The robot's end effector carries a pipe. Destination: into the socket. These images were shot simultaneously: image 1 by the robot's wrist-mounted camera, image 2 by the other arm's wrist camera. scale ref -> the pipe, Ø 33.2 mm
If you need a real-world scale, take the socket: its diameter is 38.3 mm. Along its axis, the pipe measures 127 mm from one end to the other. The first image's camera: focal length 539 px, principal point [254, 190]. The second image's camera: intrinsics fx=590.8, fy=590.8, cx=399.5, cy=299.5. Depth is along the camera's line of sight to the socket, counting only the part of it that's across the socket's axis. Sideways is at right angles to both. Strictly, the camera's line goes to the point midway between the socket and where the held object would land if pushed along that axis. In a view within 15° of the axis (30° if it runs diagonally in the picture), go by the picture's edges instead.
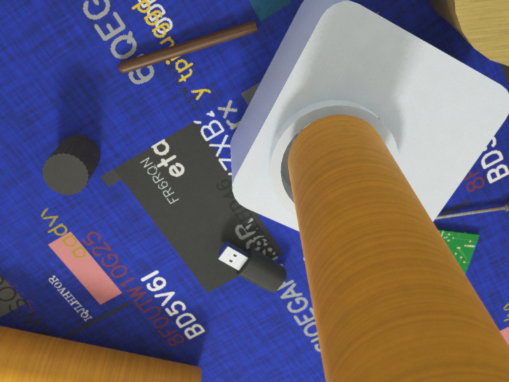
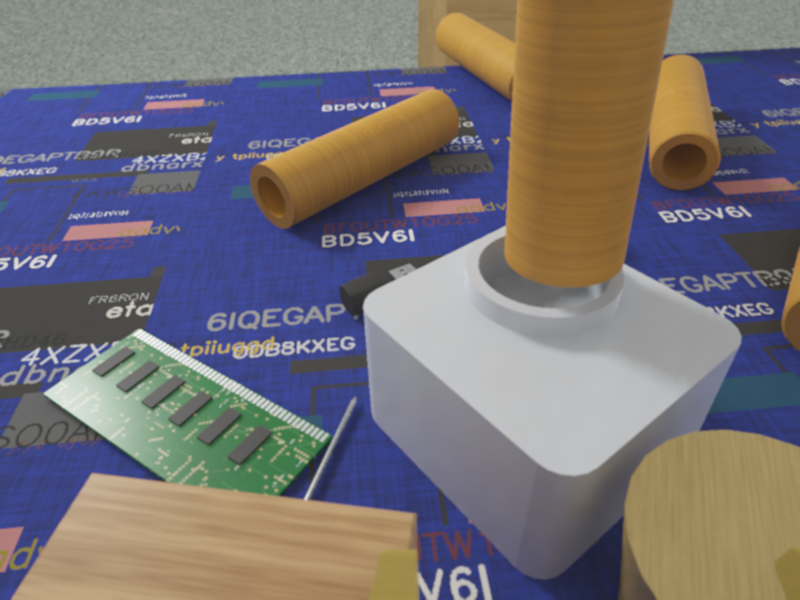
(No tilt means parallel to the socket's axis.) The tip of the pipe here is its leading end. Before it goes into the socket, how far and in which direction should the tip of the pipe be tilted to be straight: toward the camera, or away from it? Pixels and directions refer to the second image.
3° away from the camera
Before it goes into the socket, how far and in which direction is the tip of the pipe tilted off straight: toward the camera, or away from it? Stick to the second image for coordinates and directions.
3° toward the camera
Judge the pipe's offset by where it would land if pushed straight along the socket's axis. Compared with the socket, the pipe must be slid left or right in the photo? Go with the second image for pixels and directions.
Left
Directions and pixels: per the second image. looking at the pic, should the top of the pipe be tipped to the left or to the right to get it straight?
right
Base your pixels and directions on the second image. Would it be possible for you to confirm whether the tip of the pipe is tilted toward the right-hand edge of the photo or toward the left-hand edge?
It is tilted toward the right-hand edge.
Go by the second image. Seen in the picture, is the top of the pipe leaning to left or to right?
left
